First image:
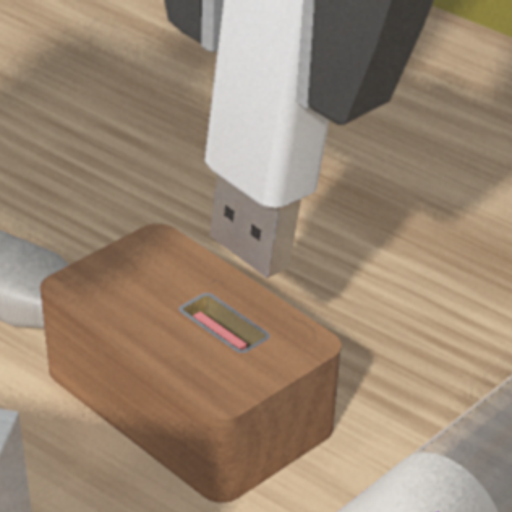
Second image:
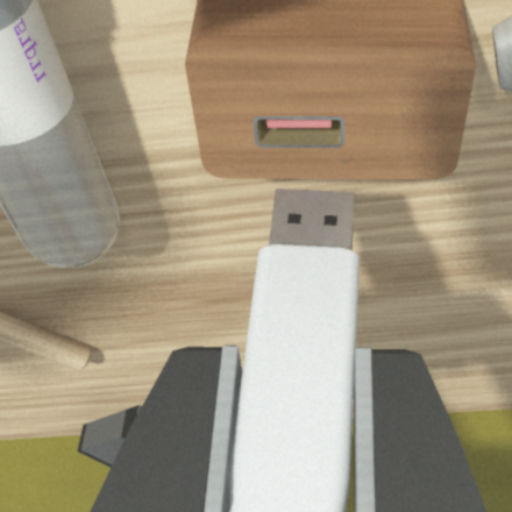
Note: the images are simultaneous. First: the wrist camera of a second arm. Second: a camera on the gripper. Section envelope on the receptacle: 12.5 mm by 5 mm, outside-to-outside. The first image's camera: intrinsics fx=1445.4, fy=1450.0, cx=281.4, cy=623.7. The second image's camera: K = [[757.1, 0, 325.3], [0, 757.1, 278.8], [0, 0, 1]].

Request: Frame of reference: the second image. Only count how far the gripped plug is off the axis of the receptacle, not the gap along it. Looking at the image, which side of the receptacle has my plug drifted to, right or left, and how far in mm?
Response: Right, 3 mm

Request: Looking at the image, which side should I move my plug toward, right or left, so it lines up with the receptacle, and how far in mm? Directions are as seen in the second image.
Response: Left, 3 mm

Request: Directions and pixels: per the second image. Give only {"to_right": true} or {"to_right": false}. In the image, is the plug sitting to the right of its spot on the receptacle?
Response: {"to_right": true}

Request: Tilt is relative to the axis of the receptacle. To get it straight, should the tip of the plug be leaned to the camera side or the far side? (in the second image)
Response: Lean it 5° to the far side.

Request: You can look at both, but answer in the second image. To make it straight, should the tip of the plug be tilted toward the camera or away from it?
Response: The tip should be tilted 5° away from the camera.

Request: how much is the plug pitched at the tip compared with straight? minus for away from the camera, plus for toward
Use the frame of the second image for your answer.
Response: +5°

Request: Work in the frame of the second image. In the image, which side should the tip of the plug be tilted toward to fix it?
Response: Left

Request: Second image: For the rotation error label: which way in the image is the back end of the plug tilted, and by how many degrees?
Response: Left, 3°

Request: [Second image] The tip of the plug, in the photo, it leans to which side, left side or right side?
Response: right

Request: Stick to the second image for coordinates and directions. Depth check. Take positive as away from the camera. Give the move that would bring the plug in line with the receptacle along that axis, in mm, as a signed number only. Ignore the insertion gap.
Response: -7

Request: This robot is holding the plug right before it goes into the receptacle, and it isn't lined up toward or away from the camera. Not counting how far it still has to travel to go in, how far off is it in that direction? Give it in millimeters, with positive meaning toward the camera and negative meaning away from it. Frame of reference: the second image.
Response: -7 mm
